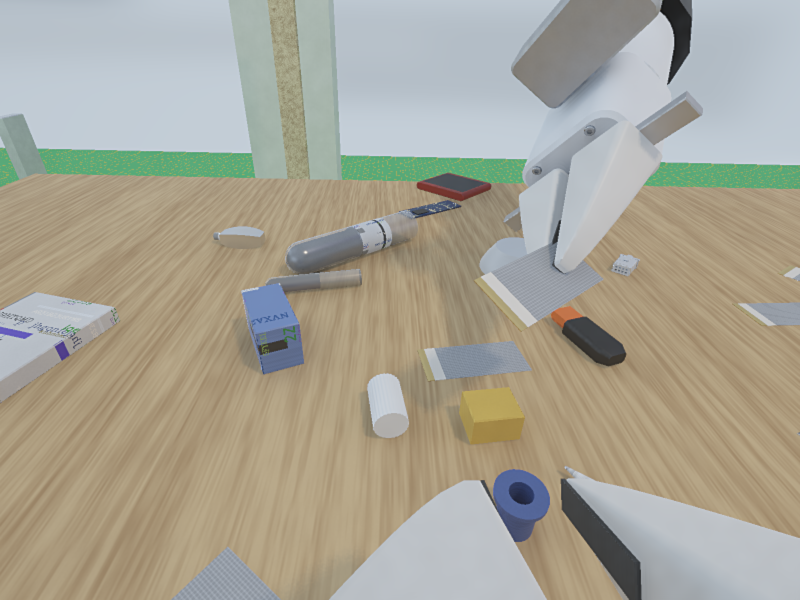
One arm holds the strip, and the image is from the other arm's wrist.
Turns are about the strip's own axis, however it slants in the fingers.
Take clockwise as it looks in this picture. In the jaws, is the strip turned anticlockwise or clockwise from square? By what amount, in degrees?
anticlockwise, 21 degrees
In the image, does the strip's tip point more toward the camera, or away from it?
toward
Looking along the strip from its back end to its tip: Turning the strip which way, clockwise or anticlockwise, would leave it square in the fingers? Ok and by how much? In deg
anticlockwise, 21 degrees
